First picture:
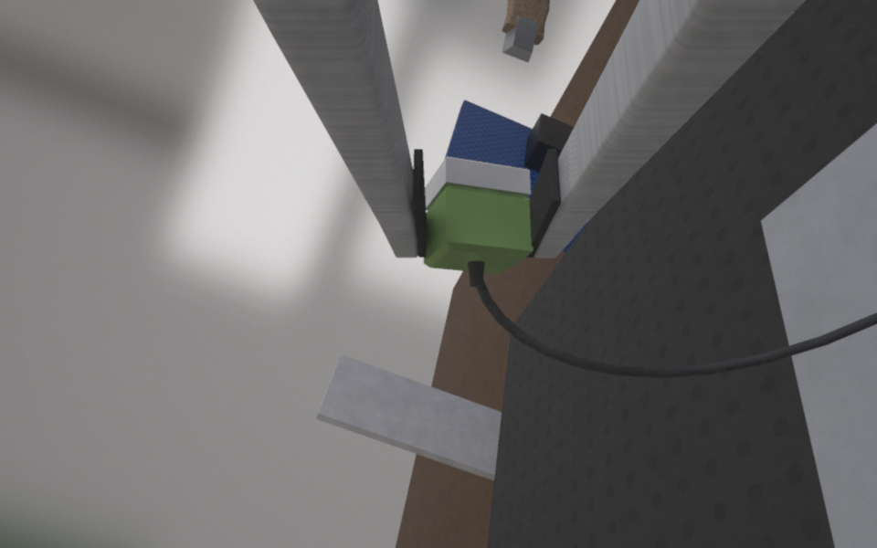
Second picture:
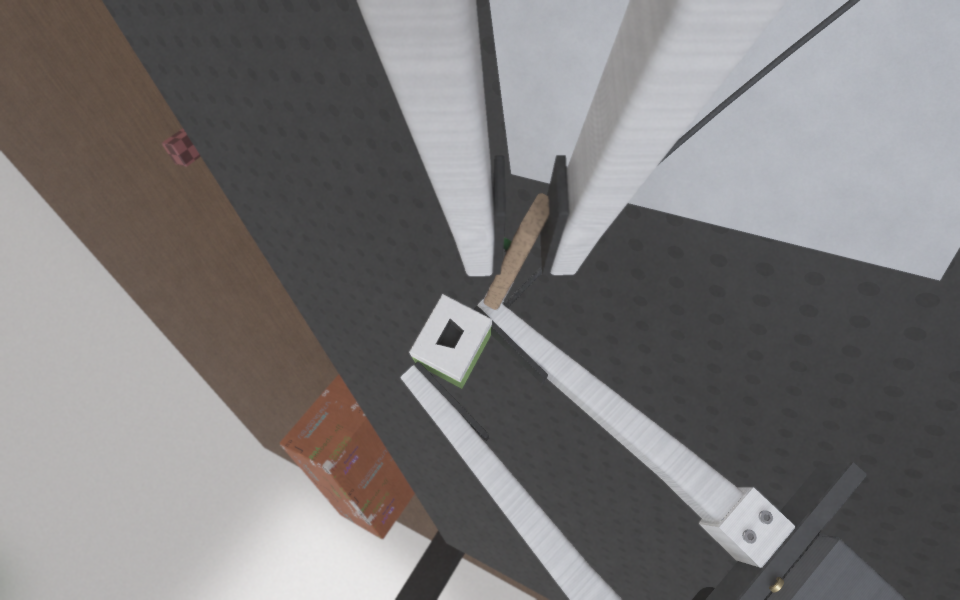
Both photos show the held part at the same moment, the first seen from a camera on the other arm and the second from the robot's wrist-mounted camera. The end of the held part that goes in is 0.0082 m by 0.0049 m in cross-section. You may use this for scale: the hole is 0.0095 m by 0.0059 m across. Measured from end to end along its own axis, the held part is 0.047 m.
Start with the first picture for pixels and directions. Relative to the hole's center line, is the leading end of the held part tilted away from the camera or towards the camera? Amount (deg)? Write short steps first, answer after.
Leading end at (519, 53)
10 mm back along its center line: (525, 22)
If it were straight, that would be at (517, 22)
The difference has a component of 0.6 px towards the camera
At about 2.54 px/mm, that's 0.6 / 2.54 = 0.2 mm
Its rear end leans asin(0.2 / 10) = 1° that way, so its leading end points away from the camera
=> away, 1°
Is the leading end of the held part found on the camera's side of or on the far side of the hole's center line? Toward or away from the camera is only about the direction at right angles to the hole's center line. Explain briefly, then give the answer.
The first picture: leading end at (519, 53), hole at (475, 178)
The second picture: leading end at (494, 299), hole at (451, 335)
Let g be the gap along the axis, d the offset away from the first picture's camera, and s the offset to the right in the first picture
s ≈ 12.7 mm
In the first picture it looks 33.3 mm out along the axis: 0.9 g - 0.43 d + 0.02 s = 33.3
In the second picture it looks 7.4 mm out along the axis: 0.23 g + 0.88 d + 0.41 s = 7.4
Solving: g = 33.7 mm, d = -6.3 mm
=> camera's side
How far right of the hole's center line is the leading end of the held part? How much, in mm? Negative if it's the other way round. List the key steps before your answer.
Leading end at (519, 53), hole at (475, 178)
Gap along the axis ≈ 33.6 mm
Pushed straight in, it lands at (523, 164)
Its miss has a component of 48.4 px right
Scale that way ≈ 3.82 px/mm
Offset = 48.4 / 3.82 = 12.7 mm
=> 12.7
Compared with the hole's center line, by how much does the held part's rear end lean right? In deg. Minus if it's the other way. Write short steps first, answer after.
Leading end at (519, 53)
10 mm back along its center line: (525, 22)
If it were straight, that would be at (517, 22)
The difference has a component of 7.4 px right
At about 3.65 px/mm, that's 7.4 / 3.65 = 2.0 mm
Its rear end leans asin(2.0 / 10) = 12° that way, so its leading end points left
=> 12
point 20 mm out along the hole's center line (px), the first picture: (474, 112)
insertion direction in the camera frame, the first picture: [-0.01, 0.96, -0.27]
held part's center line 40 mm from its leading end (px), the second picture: (529, 230)
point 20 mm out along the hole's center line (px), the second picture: (447, 320)
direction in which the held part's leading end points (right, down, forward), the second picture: [-0.17, 0.38, 0.91]
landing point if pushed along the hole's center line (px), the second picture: (492, 327)
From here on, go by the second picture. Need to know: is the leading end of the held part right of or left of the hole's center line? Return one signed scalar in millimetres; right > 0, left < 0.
14.0
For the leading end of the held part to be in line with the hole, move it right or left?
left
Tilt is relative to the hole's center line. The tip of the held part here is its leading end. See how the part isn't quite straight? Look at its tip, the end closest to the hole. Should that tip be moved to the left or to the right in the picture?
Right
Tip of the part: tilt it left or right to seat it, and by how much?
Right by 10°
